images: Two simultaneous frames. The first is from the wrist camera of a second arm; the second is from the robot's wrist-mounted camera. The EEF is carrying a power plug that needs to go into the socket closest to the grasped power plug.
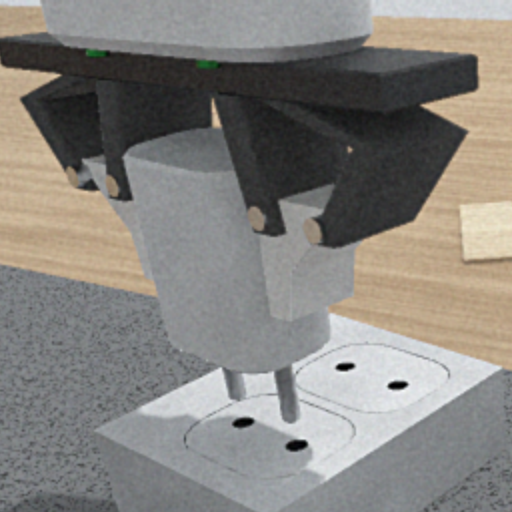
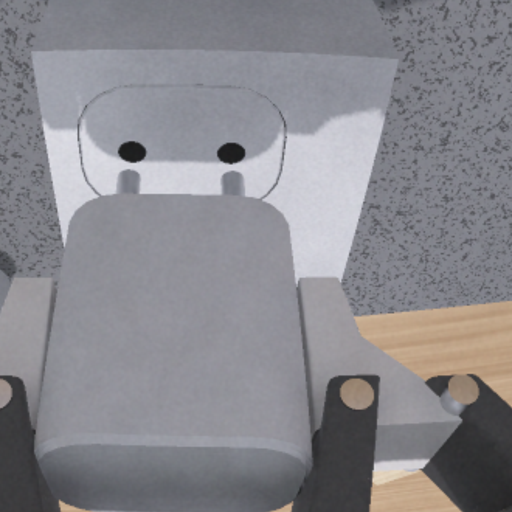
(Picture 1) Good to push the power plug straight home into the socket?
Yes. It's lined up and straight, so slide it straight in.
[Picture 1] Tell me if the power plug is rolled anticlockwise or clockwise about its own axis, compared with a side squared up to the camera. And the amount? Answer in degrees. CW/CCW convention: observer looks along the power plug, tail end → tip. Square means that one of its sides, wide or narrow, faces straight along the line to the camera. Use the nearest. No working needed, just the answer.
anticlockwise, 36°
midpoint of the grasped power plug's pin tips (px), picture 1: [264, 408]
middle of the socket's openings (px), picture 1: [269, 433]
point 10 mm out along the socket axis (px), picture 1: [262, 396]
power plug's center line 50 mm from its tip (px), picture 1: [221, 195]
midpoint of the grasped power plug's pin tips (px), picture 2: [180, 176]
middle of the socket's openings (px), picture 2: [181, 152]
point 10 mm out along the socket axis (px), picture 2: [180, 188]
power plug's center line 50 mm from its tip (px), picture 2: [174, 422]
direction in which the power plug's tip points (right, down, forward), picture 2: [0.03, -0.76, 0.64]
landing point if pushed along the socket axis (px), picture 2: [181, 152]
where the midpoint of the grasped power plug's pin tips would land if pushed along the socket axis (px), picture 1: [269, 433]
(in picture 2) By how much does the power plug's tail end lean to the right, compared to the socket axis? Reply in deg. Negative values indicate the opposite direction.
0
